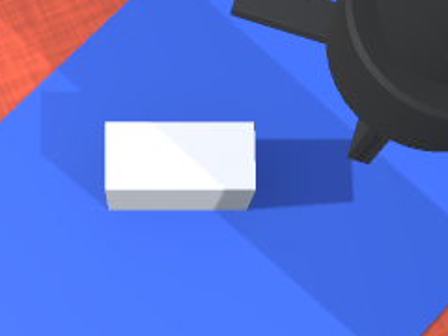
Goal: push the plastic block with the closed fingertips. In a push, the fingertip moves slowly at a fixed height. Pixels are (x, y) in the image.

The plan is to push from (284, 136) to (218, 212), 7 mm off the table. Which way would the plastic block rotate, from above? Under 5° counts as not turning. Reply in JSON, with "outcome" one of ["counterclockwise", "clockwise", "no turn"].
{"outcome": "clockwise"}
